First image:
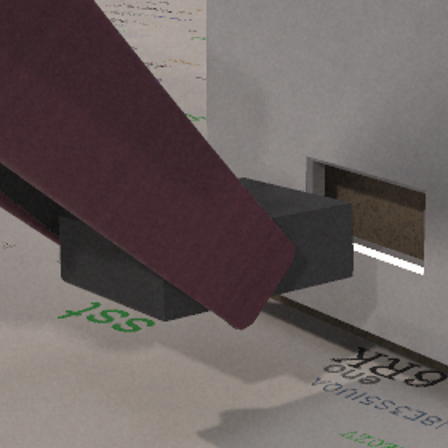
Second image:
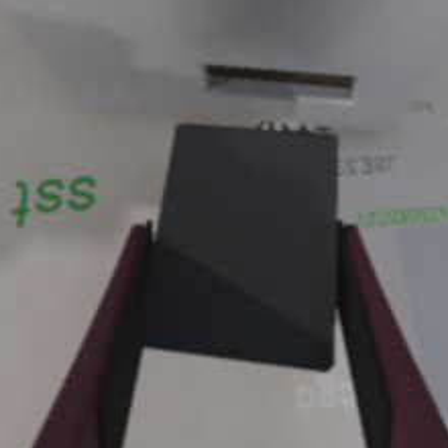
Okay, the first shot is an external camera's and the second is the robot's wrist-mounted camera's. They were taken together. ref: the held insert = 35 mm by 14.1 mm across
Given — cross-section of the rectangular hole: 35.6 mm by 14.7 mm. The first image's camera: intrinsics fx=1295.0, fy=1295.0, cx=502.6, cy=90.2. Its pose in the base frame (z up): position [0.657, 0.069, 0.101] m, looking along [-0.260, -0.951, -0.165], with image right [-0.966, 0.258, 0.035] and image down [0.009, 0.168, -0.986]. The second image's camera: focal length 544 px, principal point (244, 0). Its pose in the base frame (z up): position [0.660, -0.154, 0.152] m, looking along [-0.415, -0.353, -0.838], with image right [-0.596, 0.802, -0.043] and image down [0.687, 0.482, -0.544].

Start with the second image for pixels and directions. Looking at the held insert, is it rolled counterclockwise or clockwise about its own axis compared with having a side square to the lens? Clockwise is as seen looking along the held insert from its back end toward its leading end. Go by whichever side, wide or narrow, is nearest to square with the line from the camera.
counterclockwise
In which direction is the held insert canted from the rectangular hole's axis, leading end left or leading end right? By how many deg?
0°
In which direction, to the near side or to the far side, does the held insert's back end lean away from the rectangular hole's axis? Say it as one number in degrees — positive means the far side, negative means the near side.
0
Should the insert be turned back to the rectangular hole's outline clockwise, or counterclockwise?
clockwise
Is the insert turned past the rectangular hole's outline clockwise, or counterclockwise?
counterclockwise
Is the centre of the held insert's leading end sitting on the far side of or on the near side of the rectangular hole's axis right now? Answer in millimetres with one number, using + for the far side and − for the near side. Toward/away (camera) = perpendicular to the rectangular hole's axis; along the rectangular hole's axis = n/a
+1.1
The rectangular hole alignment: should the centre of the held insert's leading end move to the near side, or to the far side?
near side
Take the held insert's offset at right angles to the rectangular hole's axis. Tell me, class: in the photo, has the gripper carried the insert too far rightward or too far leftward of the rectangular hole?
It has carried it too far leftward.
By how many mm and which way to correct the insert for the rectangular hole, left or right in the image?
3.4 mm right
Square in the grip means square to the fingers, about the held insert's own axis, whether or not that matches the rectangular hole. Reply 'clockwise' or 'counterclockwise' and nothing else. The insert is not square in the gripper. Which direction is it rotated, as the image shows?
counterclockwise
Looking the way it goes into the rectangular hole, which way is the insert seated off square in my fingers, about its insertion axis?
Counterclockwise
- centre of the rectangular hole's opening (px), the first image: (362, 212)
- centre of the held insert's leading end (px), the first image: (300, 223)
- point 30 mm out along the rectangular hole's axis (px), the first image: (235, 238)
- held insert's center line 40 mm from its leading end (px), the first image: (114, 260)
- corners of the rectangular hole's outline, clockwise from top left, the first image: (308, 161), (422, 194), (420, 268), (308, 229)
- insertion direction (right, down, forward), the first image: [0.70, -0.09, 0.70]
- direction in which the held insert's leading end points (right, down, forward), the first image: [0.70, -0.09, 0.71]
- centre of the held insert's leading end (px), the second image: (258, 137)
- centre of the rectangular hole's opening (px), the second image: (278, 85)
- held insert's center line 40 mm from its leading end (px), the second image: (237, 347)
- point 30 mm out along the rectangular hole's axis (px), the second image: (266, 219)
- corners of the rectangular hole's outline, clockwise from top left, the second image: (200, 65), (358, 78), (350, 104), (206, 91)
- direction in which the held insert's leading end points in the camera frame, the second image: [0.11, -0.83, 0.54]
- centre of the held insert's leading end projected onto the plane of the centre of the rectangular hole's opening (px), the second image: (263, 85)
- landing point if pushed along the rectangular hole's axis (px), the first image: (351, 213)
